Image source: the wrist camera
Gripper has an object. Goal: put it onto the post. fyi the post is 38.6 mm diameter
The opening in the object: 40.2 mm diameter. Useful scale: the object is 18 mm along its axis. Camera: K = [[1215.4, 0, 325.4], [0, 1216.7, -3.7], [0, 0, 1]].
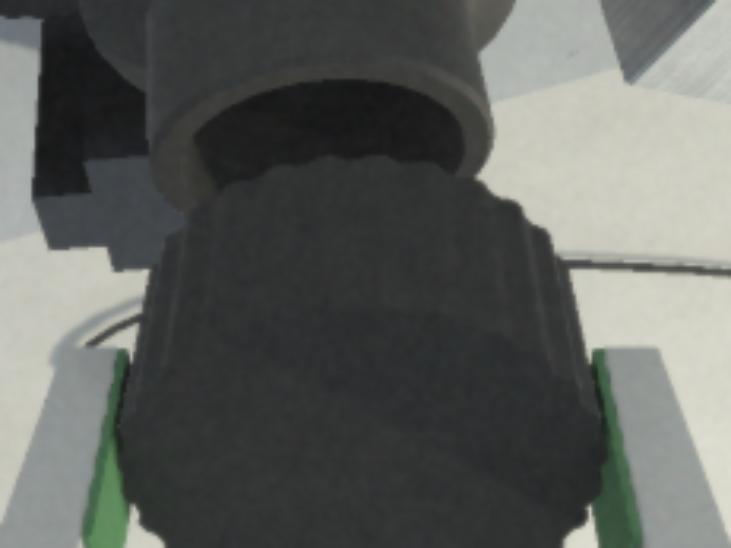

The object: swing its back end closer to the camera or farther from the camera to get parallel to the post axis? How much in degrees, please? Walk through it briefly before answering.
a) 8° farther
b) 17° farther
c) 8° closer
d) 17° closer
If it were straight, the object would be seen about 65° from end-on
It's seen about 48° from end-on
Its back end leans 65 - 48 = 17° closer to the camera, so its leading end points farther from the camera
Answer: b

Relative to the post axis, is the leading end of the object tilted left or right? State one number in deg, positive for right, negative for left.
+5
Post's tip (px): (323,163)
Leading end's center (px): (359,318)
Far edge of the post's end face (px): (334,242)
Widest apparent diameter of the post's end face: 336 px
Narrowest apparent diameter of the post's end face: 178 px
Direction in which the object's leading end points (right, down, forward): [0.02, -0.55, 0.84]

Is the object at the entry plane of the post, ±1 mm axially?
No
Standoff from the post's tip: 17.8 mm
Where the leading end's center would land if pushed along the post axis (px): (340,170)
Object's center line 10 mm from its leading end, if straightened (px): (371,414)
